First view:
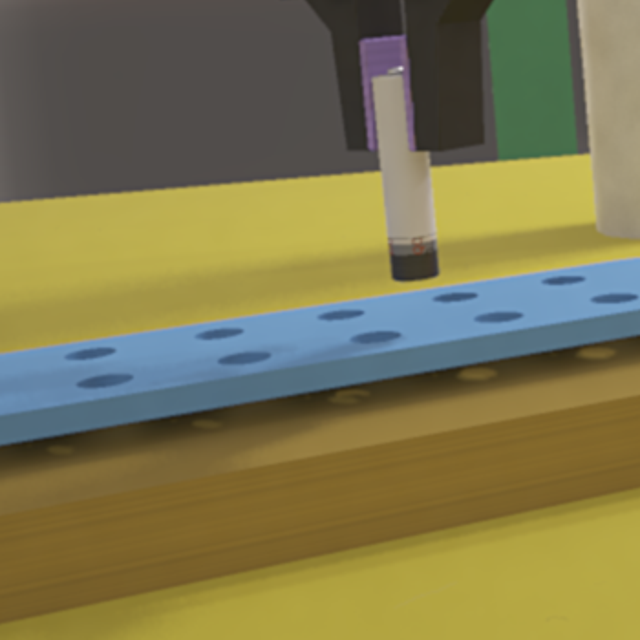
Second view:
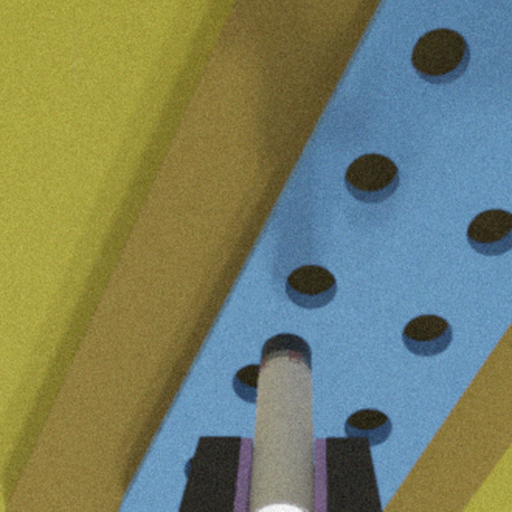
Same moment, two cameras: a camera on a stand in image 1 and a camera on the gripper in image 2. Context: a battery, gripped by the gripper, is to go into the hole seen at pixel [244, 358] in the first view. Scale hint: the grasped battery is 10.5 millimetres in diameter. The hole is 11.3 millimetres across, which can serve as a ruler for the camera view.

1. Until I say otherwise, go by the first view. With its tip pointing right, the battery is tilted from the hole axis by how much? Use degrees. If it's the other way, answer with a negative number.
0
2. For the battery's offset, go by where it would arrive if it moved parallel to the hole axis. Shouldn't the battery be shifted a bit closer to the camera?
Yes
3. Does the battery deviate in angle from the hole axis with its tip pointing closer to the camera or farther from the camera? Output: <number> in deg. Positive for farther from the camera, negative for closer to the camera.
0
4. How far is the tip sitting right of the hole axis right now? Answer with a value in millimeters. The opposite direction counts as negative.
+37
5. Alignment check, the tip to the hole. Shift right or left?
left
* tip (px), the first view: [415, 277]
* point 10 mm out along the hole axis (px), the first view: [239, 311]
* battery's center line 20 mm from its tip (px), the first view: [407, 185]
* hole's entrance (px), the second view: [372, 178]
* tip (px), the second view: [286, 353]
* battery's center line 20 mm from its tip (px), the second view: [284, 420]
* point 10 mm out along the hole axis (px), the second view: [375, 200]
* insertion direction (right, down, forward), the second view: [0.01, -0.37, 0.93]
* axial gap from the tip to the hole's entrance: 12 mm
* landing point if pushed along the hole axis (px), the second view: [287, 320]
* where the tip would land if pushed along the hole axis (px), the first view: [420, 330]
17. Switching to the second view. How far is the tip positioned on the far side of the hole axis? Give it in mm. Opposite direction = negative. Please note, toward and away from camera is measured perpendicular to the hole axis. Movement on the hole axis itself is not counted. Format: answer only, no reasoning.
+33
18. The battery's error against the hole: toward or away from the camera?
Away
